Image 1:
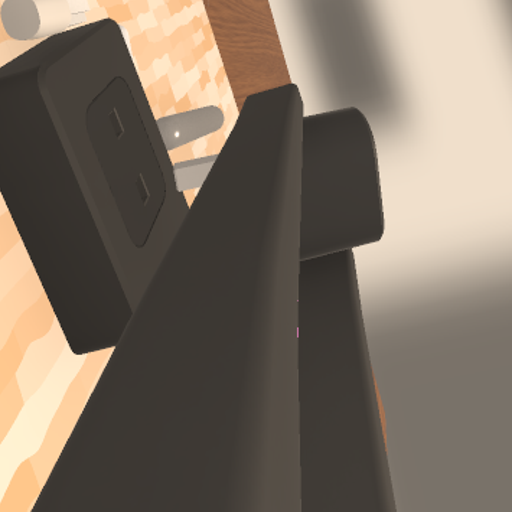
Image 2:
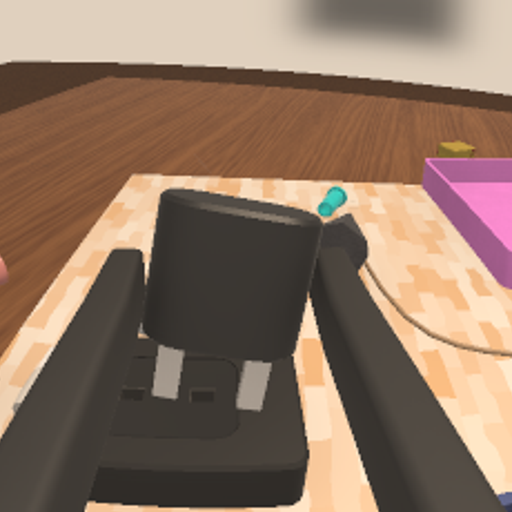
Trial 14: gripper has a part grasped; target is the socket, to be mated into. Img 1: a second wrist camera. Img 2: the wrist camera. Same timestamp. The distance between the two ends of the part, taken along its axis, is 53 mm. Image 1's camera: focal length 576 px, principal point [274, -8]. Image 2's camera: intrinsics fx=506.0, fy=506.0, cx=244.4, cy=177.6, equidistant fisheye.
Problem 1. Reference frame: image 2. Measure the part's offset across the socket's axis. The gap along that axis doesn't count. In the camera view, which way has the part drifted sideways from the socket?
To the right
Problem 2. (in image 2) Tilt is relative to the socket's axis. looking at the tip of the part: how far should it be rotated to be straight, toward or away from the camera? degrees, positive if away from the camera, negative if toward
+14°
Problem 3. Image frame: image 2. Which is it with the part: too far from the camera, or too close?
Too close to the camera, 18.7 mm.
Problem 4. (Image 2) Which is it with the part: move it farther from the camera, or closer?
Move it farther from the camera, 18.7 mm.
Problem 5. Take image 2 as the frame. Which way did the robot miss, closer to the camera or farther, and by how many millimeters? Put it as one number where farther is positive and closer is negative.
-18.7 mm
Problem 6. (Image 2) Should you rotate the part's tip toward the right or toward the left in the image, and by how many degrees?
Toward the right, 12°
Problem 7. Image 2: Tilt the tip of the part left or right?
Right
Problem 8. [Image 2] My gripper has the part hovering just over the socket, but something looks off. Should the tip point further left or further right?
Further right.
